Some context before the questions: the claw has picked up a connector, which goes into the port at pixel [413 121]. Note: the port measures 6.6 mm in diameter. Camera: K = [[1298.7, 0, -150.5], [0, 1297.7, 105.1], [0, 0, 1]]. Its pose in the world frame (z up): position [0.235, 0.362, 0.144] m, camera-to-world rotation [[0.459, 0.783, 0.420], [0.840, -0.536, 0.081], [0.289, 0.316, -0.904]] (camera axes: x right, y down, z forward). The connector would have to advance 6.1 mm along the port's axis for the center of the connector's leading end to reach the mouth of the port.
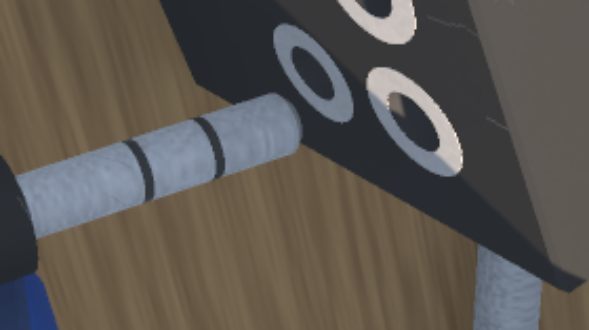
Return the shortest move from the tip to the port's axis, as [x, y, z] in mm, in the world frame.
[-0.2, 0.0, 11.0]
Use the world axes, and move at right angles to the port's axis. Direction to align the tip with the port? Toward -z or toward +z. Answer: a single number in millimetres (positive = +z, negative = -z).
11.0
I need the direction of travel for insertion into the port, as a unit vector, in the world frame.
[0.00, 1.00, 0.00]
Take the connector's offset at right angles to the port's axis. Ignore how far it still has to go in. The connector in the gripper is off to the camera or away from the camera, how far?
Away from the camera, 8.9 mm.
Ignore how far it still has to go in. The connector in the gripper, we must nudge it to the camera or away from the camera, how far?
To the camera, 8.9 mm.
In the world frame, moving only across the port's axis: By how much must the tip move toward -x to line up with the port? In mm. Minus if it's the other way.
0.2
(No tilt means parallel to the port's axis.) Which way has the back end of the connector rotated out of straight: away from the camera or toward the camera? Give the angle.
Toward the camera, 8°
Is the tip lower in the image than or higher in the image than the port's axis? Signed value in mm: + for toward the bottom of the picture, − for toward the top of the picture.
-6.5
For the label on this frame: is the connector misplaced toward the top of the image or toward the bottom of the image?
Top
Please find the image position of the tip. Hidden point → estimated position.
(289, 120)
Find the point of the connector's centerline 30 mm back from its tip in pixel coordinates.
(11, 211)
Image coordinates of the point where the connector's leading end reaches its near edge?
(298, 114)
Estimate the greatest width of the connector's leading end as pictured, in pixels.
44 px
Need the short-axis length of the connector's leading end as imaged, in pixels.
20 px
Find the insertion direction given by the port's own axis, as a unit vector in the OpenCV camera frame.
[0.84, -0.54, 0.08]
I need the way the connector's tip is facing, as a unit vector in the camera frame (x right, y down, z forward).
[0.94, -0.29, 0.15]
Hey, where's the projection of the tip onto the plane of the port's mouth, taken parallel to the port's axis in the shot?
(339, 87)
